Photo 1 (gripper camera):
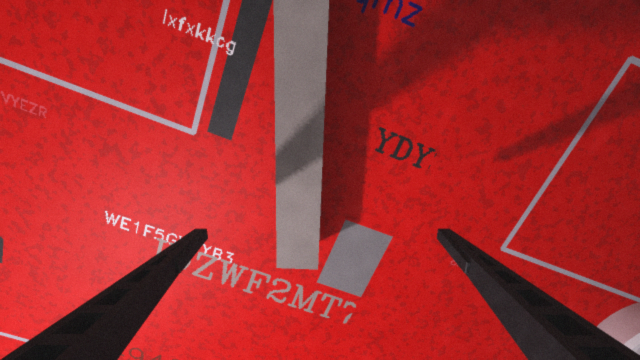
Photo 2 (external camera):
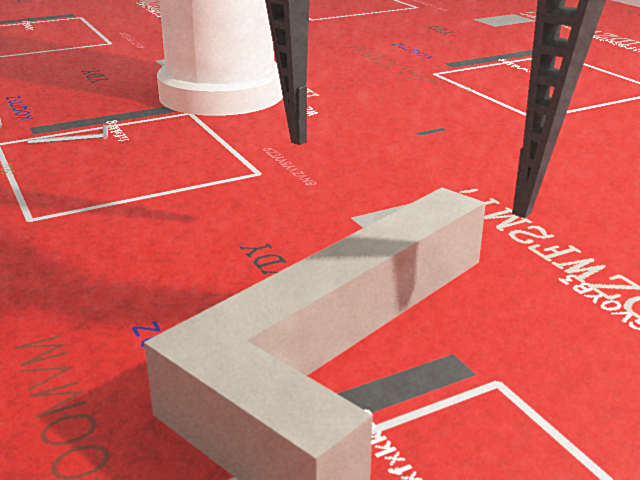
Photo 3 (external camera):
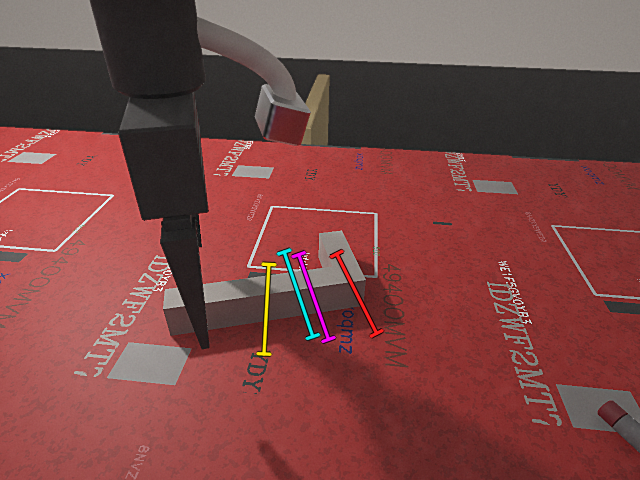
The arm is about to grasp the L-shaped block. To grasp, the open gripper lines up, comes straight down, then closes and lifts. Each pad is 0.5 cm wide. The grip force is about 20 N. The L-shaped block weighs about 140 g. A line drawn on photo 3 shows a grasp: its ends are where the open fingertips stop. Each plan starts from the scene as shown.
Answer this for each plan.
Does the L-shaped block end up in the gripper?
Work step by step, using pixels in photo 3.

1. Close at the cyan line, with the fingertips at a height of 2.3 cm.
Open fingertips: (284, 251) and (312, 336)
Way in: clear.
The fingers overlap it by 0.8 cm from their tips.
Width at the pads: 2.2 cm
Once gripped, the pads press on it head-on.
Weight: about 140 g
Center of mass: (286, 287), 1.2 cm horizontally from the middle of where it's gripped
The pads can hold that.
Answer: Yes

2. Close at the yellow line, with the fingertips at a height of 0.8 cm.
Open fingertips: (268, 264) and (263, 353)
Way in: clear.
The fingers overlap it by 2.2 cm from their tips.
Width at the pads: 2.3 cm
Once gripped, the pads press on it about 10° from head-on.
Weight: about 140 g
Center of mass: (286, 287), 2.0 cm horizontally from the middle of where it's gripped
The pads can hold that.
Answer: Yes

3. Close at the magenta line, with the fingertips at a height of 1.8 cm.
Open fingertips: (298, 254) and (328, 339)
Way in: clear.
The fingers overlap it by 1.2 cm from their tips.
Width at the pads: 2.2 cm
Once gripped, the pads press on it head-on.
Weight: about 140 g
Center of mass: (286, 287), 2.2 cm horizontally from the middle of where it's gripped
The pads can hold that.
Answer: Yes
